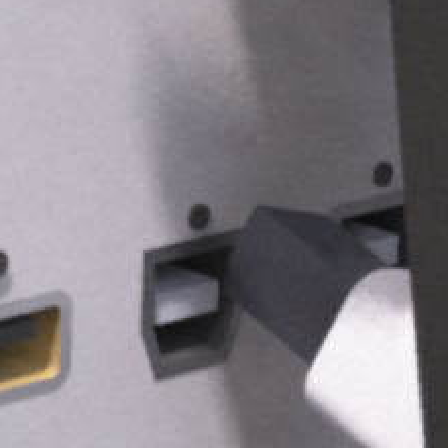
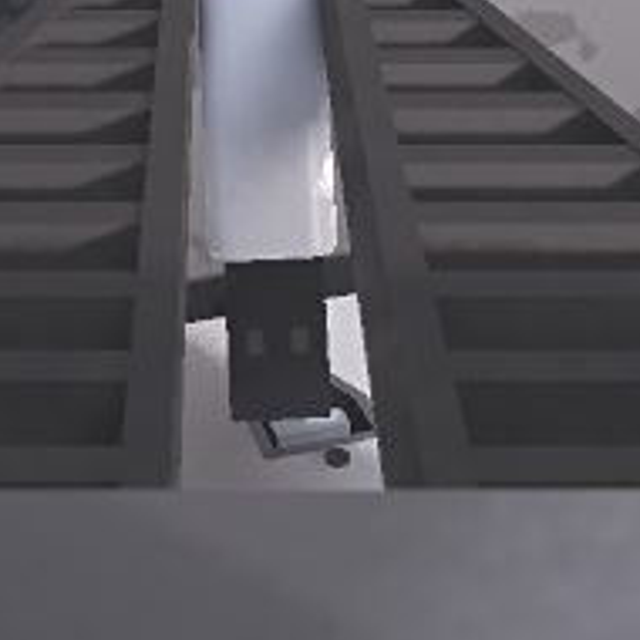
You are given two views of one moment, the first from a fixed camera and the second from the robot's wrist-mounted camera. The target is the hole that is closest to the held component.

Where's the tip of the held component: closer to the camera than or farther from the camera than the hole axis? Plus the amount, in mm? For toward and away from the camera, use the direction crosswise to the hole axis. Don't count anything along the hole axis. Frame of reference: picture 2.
closer, 5.3 mm
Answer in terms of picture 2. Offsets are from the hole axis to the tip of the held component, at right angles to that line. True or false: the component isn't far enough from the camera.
True
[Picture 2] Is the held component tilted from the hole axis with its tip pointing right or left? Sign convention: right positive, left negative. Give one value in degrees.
+2
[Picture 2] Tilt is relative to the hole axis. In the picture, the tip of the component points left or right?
right
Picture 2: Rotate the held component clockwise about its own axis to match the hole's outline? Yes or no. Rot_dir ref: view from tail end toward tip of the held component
no
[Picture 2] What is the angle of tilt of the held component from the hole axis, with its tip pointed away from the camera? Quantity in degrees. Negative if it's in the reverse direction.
-18
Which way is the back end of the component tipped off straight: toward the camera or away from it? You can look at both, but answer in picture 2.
The back end is tipped away from the camera.
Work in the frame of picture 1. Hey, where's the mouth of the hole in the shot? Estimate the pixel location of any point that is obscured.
(194, 305)
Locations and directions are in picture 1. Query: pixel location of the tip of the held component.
(268, 250)
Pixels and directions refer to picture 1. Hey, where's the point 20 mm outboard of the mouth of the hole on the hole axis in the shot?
(394, 374)
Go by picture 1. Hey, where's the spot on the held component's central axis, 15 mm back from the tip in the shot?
(399, 360)
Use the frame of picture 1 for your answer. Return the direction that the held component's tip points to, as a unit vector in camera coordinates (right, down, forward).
[-0.59, -0.47, 0.65]
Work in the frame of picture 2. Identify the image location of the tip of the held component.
(280, 408)
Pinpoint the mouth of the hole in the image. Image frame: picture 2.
(309, 413)
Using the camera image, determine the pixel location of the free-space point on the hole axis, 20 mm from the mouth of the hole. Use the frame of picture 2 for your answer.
(303, 179)
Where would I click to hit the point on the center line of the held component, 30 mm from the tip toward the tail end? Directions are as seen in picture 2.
(260, 21)
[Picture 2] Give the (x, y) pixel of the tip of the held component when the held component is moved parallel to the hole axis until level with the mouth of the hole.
(281, 451)
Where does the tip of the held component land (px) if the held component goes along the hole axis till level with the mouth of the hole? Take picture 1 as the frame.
(233, 239)
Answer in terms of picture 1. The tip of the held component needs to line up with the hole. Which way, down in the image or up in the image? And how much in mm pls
down, 5.5 mm
